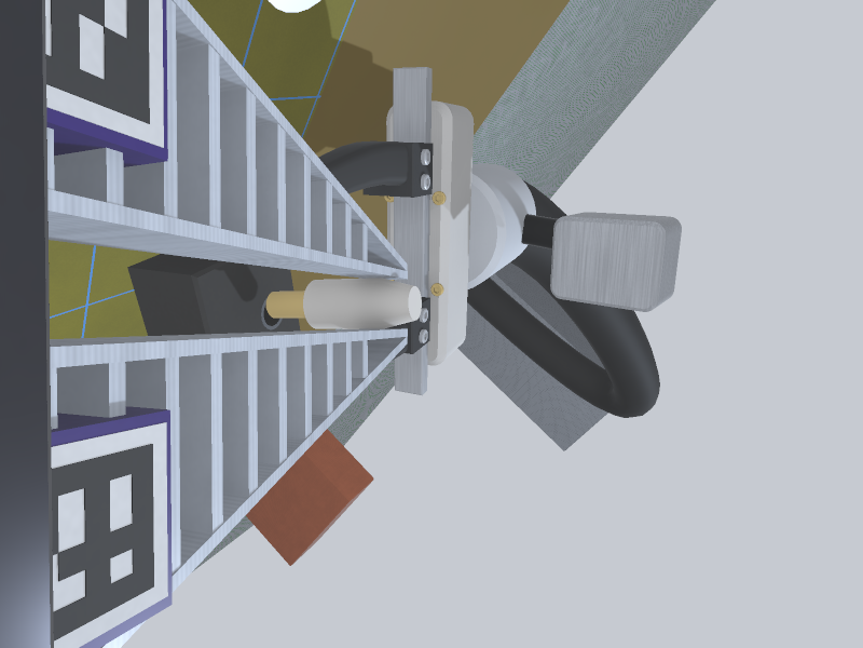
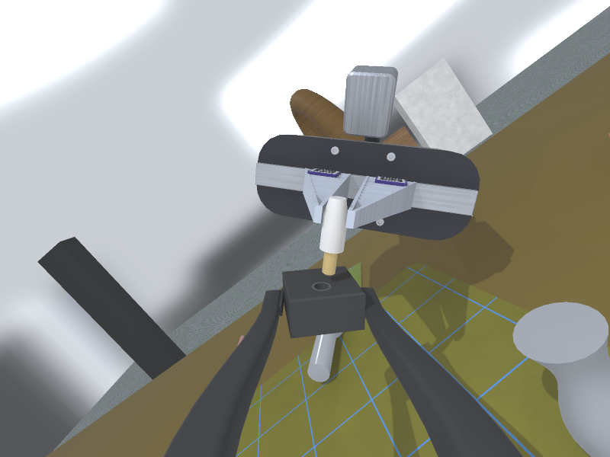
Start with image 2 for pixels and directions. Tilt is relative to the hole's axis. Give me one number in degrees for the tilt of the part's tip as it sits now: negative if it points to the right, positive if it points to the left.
+7°
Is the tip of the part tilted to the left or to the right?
The tip is tilted to the left.
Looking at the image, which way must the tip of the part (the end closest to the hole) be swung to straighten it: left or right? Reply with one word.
right
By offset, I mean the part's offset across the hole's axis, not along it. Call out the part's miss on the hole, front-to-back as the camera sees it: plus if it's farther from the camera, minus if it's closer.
+5 mm
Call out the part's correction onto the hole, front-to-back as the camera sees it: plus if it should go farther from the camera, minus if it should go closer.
-5 mm
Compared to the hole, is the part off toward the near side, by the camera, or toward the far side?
Toward the far side, 5 mm.
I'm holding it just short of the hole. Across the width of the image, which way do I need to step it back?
To the left.
